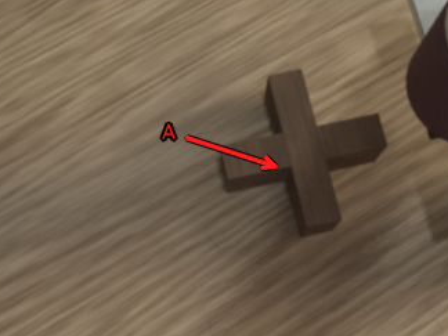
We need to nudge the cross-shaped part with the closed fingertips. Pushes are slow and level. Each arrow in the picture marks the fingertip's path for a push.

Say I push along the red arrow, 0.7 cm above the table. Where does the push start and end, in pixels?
From (187, 138) to (274, 166)

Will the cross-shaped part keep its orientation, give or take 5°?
No
